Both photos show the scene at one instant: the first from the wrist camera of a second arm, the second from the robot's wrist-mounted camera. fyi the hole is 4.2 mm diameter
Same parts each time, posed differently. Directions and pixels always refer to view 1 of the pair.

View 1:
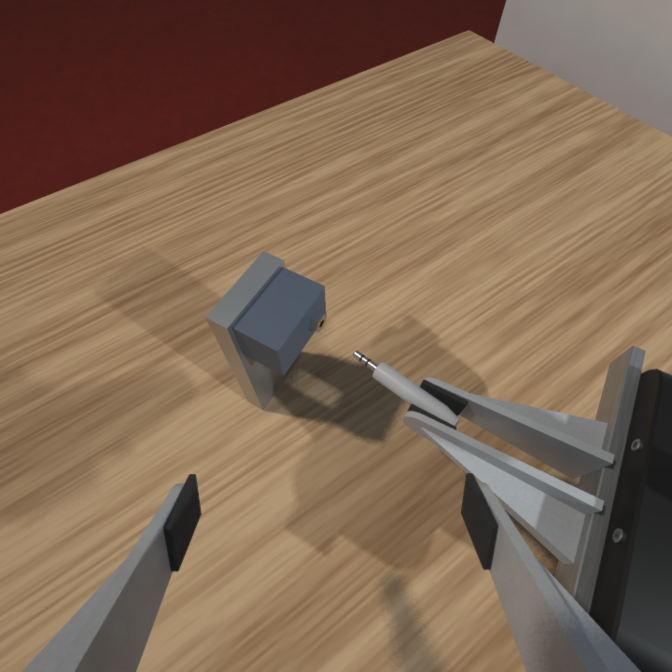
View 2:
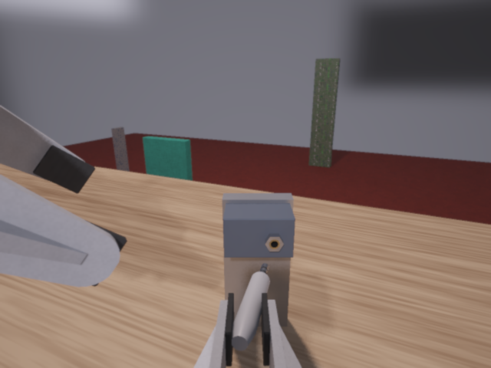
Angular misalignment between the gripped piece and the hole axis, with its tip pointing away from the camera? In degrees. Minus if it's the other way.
10
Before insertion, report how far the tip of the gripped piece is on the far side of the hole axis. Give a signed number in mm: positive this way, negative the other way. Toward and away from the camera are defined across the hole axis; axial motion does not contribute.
-2.9
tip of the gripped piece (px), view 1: [354, 352]
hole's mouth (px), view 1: [321, 323]
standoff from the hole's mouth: 21.5 mm

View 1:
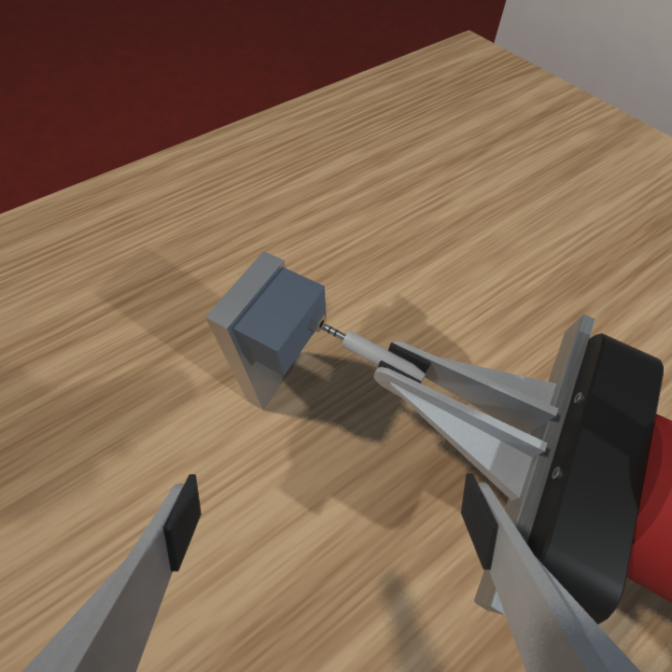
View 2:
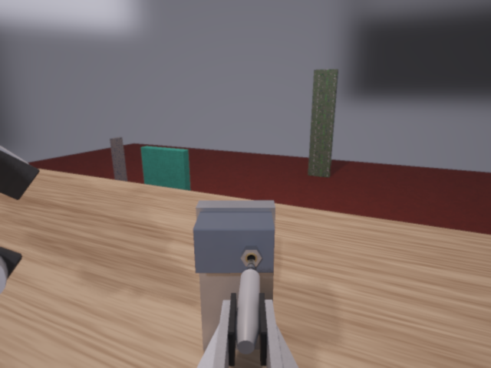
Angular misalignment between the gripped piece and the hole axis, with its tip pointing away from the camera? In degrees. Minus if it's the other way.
1
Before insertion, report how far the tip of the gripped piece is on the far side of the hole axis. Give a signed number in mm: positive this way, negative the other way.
1.6
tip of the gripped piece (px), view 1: [322, 325]
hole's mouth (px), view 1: [321, 323]
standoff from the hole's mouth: 0.2 mm

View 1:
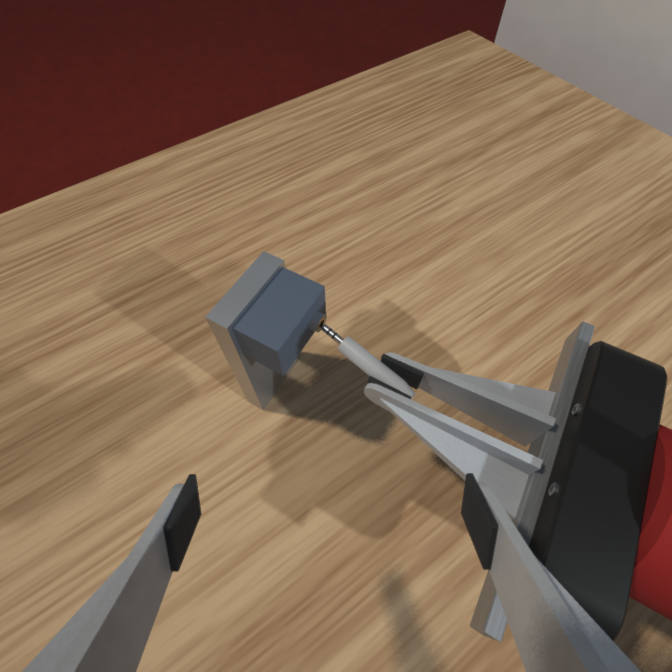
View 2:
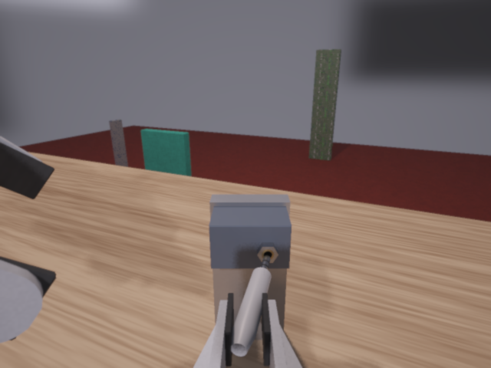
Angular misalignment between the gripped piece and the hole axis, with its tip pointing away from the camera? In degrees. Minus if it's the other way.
5
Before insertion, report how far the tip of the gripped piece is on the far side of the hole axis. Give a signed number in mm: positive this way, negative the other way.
0.9
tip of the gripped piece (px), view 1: [322, 326]
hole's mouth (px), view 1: [321, 323]
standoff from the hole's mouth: 0.8 mm

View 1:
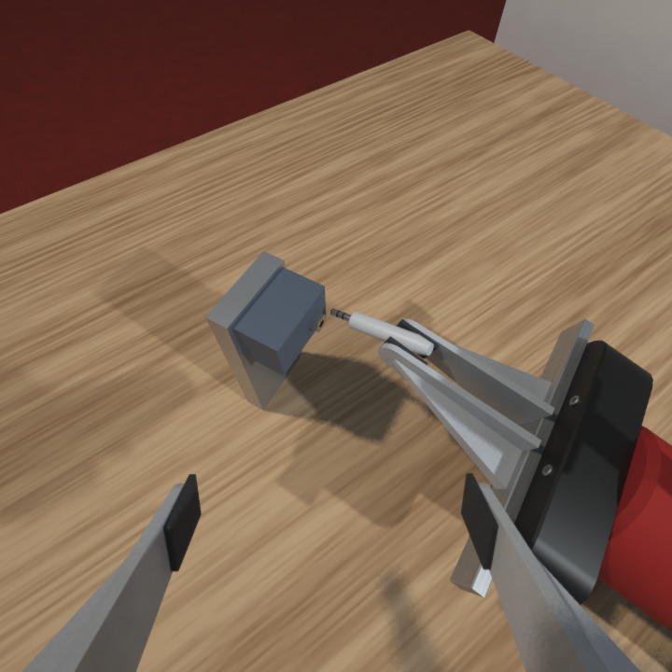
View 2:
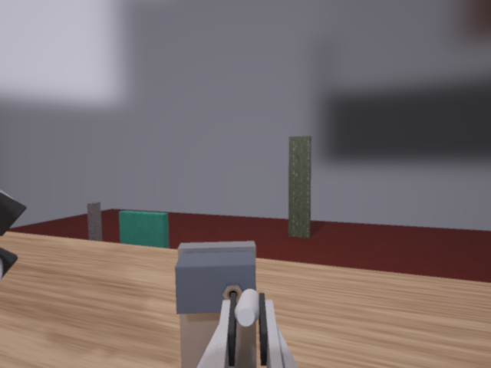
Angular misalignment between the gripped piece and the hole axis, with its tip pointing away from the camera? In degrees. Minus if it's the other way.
18
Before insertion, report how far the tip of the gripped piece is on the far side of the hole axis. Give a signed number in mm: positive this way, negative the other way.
4.5
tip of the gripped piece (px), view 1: [331, 311]
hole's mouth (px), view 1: [321, 323]
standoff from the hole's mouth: 0.5 mm

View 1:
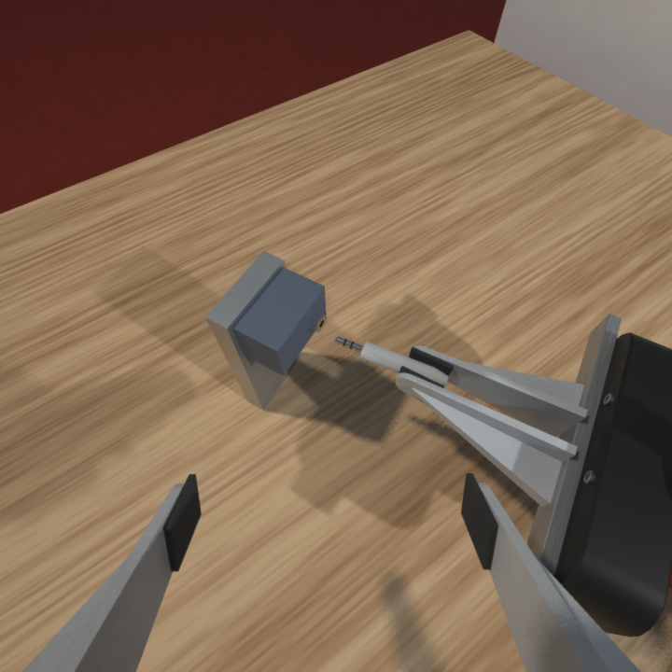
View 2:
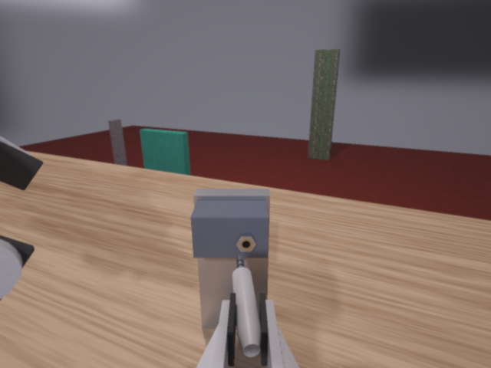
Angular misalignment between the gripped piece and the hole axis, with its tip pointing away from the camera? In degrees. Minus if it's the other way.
-3
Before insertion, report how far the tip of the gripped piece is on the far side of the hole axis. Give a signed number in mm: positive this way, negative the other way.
-0.1
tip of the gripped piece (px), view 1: [336, 339]
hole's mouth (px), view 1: [321, 323]
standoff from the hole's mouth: 10.0 mm
